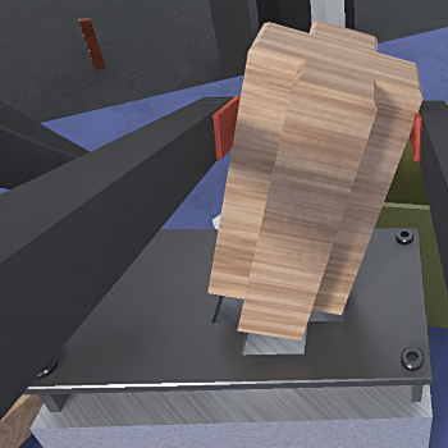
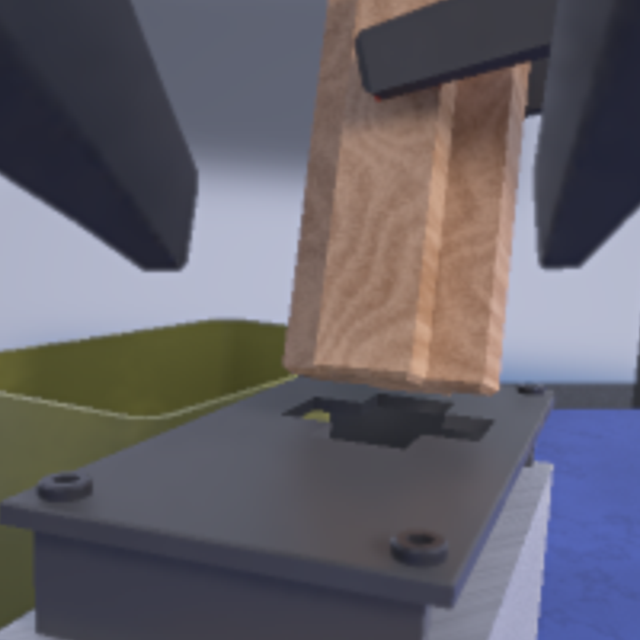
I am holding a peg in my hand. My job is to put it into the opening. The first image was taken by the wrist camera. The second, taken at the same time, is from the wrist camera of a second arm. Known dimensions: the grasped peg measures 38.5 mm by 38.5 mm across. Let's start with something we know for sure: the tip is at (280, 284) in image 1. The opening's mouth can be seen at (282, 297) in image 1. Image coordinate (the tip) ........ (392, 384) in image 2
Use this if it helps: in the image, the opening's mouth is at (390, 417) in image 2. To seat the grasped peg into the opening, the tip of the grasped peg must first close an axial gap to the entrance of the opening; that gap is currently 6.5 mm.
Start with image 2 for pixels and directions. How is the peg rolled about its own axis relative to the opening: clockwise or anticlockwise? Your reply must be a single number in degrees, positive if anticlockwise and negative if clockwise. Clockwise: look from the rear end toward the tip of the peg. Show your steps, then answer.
Across its tip, its midline runs from (305, 376) to (484, 393)
Matched to the opening, that would run from (305, 376) to (484, 393)
So it's rolled about 0°
Answer: 0
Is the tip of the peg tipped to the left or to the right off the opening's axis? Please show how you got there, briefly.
Tip at (392, 384)
50 mm back along its center line: (419, 135)
If it were straight, that would be at (409, 117)
The difference has a component of 12.2 px to the right
At about 5.24 px/mm, that's 12.2 / 5.24 = 2.3 mm
Its rear end leans asin(2.3 / 50) = 3° that way, so its tip points to the left
Answer: Left
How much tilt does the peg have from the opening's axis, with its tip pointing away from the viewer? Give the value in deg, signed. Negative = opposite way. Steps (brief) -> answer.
If it were straight, the peg would be seen about 78° from end-on
It's seen about 93° from end-on
Its rear end leans 93 - 78 = 15° away from the viewer, so its tip points toward the viewer
Answer: -15
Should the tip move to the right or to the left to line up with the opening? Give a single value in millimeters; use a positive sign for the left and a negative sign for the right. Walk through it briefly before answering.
Tip at (392, 384), opening at (390, 417)
Gap along the axis ≈ 6.5 mm
Pushed straight in, it lands at (390, 417)
Its miss has a component of 0.2 px to the right
Scale that way ≈ 5.16 px/mm
Offset = 0.2 / 5.16 = 0.0 mm
Answer: 0.0
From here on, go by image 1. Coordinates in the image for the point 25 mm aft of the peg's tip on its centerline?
(296, 224)
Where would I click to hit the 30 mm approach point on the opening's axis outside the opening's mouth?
(272, 227)
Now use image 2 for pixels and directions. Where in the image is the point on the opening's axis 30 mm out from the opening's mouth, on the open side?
(399, 262)
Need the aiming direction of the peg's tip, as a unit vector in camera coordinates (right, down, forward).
[-0.10, 0.99, -0.10]
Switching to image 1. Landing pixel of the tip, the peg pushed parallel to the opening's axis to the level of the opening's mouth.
(282, 298)
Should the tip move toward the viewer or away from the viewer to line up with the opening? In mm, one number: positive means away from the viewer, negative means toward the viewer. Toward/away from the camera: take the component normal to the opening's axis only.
0.0
